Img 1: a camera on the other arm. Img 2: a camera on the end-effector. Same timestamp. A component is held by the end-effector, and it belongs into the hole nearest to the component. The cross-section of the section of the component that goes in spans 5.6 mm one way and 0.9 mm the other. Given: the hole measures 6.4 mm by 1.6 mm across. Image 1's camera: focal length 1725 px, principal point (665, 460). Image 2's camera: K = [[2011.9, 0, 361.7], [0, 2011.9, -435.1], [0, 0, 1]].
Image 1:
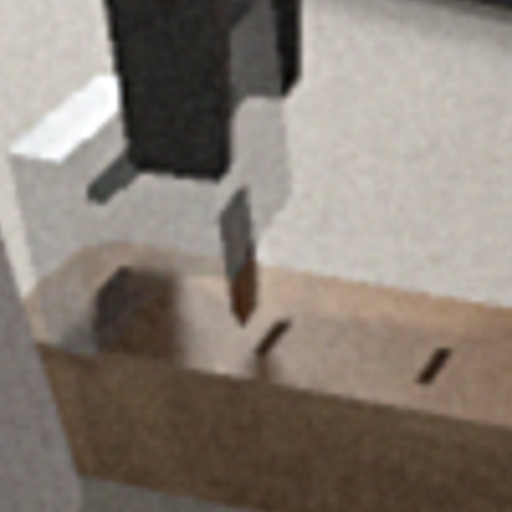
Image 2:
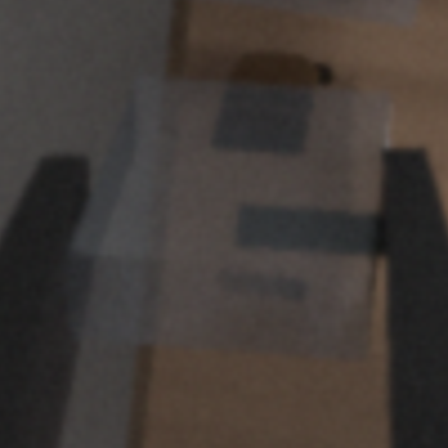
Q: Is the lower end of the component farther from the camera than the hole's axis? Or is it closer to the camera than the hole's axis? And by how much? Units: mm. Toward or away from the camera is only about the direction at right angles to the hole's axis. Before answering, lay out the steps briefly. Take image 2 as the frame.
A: Image 2: tip at (279, 55), hole at (286, 69)
Image 1: tip at (248, 317), hole at (272, 336)
Let g be the gap along the axis, d the offset away from image 2's camera, and s the offset to the right in image 2
s ≈ -0.7 mm
In image 2 it looks -0.8 mm out along the axis: 0.45 g + 0.89 d = -0.8
In image 1 it looks 2.1 mm out along the axis: 0.84 g - 0.31 d + 0.45 s = 2.1
Solving: g = 2.1 mm, d = -2.0 mm
=> Closer, 2.0 mm
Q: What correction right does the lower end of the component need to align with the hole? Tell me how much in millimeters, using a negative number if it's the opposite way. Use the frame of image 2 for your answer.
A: 0.7
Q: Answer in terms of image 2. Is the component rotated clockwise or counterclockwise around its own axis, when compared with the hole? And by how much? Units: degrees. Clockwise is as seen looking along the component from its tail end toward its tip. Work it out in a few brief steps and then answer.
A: Across its tip, its midline runs from (254, 54) to (305, 57)
Matched to the hole, that would run from (254, 52) to (304, 59)
So it's rolled about 5° counterclockwise
=> Counterclockwise, 5°
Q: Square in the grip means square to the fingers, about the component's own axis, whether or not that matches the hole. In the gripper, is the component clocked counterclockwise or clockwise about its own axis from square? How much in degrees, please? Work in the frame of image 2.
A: Clockwise, 3°
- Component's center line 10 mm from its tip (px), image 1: (235, 223)
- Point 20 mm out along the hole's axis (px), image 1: (248, 145)
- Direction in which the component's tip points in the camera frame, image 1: [-0.03, 0.79, 0.61]
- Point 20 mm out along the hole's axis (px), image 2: (249, 226)
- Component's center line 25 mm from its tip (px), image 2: (228, 261)
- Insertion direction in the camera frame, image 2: [0.07, -0.21, 0.98]
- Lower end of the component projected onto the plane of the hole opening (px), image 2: (282, 41)
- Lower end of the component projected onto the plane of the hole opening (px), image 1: (251, 336)
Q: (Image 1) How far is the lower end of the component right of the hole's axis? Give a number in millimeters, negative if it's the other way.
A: -2.0
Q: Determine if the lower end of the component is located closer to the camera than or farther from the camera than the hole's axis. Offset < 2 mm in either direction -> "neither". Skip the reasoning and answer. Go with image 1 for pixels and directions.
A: neither
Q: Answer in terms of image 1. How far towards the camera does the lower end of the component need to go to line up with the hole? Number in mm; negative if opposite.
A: 0.5
